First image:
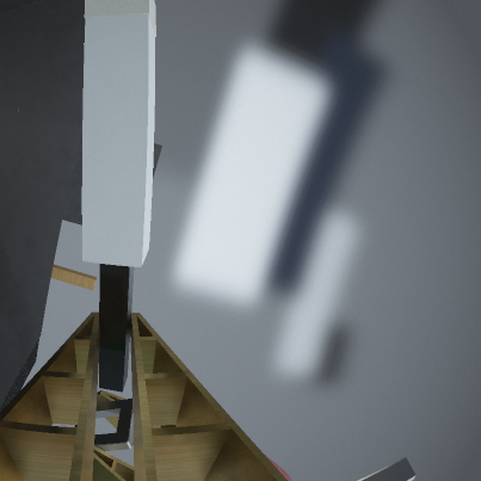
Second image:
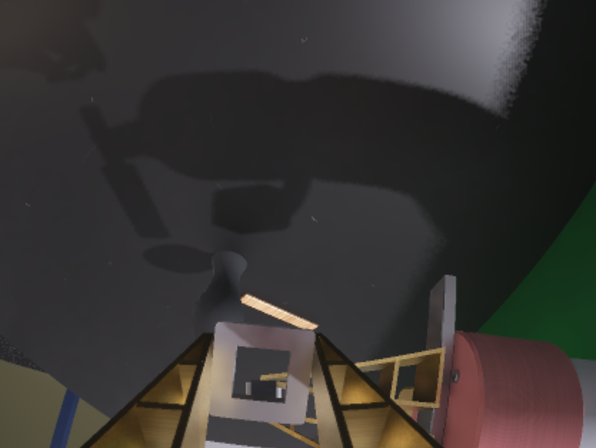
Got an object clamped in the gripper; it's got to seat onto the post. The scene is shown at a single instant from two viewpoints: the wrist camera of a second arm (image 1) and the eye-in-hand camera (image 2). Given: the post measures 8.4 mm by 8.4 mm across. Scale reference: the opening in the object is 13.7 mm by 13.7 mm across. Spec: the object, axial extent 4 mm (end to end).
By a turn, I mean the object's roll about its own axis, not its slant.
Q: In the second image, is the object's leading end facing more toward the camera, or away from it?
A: Away
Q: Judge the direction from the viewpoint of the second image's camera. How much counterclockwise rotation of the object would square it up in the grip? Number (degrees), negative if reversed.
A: 6
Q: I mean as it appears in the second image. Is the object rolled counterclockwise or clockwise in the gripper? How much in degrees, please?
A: 6° clockwise
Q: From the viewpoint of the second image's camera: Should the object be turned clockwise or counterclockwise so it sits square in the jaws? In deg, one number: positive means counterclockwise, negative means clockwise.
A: 6
